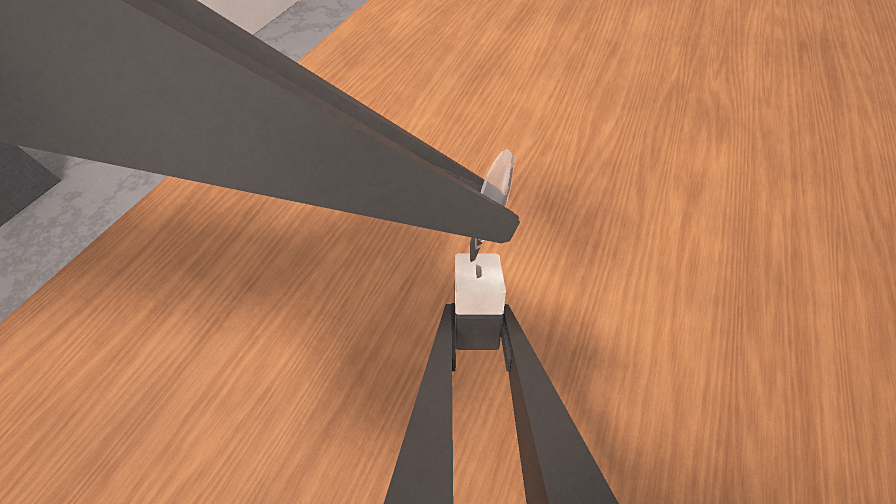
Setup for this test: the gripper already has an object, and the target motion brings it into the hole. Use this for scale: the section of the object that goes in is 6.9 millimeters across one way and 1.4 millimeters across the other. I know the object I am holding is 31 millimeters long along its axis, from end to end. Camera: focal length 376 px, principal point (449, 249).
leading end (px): (472, 253)
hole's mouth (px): (478, 271)
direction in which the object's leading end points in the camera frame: [-0.19, 0.63, 0.76]
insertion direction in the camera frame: [0.00, 0.82, 0.57]
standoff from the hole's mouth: 20.3 mm
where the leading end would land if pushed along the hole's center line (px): (470, 308)
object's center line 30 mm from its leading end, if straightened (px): (477, 143)
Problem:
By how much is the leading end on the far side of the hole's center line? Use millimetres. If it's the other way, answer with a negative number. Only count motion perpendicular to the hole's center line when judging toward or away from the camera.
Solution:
-18.4
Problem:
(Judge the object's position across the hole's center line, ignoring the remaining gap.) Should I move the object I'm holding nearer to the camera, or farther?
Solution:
I should move it farther.
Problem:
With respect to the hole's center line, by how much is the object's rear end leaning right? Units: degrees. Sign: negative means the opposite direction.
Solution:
12
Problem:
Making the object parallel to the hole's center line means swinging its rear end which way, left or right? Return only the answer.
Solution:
left
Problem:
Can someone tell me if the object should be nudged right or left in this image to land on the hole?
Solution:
It should be nudged right.
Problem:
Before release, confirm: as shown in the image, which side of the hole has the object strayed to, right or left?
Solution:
Left
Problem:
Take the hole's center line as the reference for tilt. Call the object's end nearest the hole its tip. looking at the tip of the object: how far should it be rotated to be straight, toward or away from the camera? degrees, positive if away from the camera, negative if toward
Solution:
-15°
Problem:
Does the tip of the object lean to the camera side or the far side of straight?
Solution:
It leans to the far side, by 15°.
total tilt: 19 degrees
